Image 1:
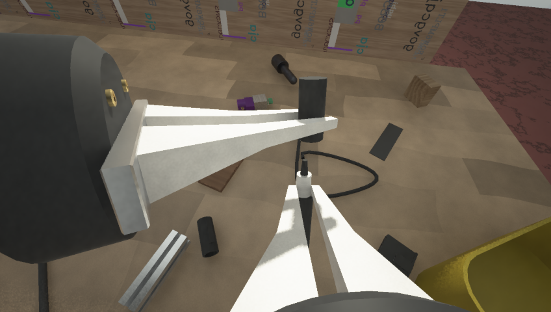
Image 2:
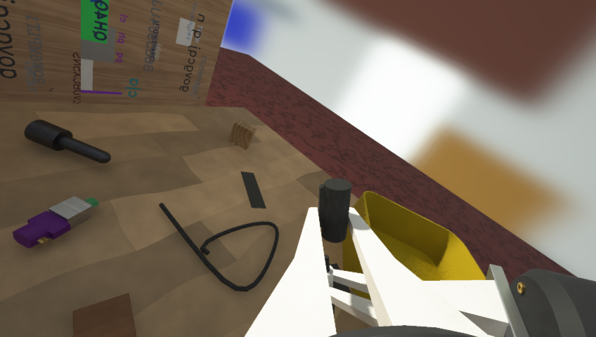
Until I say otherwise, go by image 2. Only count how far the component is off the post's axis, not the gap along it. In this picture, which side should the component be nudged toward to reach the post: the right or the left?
It should be nudged toward the left.

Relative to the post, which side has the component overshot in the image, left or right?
Right

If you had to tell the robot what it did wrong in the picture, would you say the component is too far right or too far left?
I'd say it's too far right.

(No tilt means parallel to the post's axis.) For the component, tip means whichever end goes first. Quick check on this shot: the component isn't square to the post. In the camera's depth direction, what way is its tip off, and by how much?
Away from the camera, 2°

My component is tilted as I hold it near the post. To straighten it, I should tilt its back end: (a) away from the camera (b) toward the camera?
a

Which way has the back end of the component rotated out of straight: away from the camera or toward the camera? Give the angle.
Toward the camera, 2°
